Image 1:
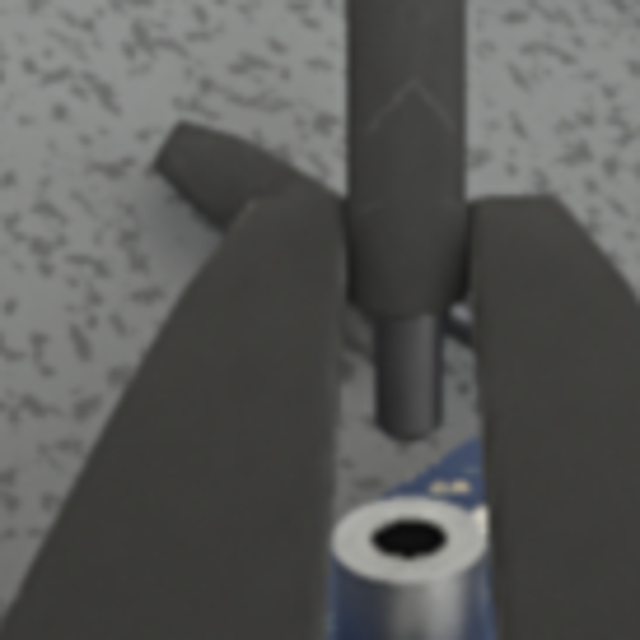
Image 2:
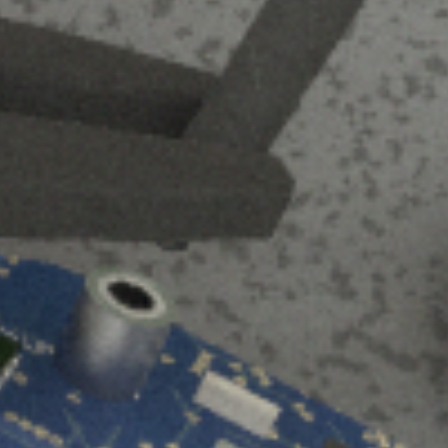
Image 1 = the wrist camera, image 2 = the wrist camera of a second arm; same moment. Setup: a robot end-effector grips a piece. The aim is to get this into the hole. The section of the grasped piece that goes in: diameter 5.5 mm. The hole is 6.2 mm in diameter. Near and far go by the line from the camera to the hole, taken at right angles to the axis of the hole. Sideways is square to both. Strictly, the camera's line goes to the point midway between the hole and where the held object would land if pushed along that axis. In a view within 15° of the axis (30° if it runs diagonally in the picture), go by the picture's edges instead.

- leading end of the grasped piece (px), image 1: (408, 433)
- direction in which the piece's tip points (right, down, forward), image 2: [-0.39, 0.79, 0.47]
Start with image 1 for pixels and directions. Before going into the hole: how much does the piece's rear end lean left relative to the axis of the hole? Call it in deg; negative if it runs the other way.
0
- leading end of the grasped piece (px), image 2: (163, 241)
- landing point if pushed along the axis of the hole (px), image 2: (137, 297)
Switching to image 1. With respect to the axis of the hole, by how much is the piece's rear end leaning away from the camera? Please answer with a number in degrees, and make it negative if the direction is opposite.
7
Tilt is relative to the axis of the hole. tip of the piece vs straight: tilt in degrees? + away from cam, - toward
-7°
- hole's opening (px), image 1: (409, 538)
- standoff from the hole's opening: 8.6 mm
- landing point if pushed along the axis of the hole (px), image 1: (409, 532)
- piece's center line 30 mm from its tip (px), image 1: (406, 55)
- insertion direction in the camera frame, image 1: [0.01, 0.98, 0.19]
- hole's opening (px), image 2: (131, 296)
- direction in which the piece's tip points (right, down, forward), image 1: [0.01, 1.00, 0.07]
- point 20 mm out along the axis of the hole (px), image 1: (407, 302)
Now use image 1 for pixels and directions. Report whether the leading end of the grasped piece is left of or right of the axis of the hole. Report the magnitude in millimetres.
0.0 mm
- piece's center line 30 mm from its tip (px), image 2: (289, 40)
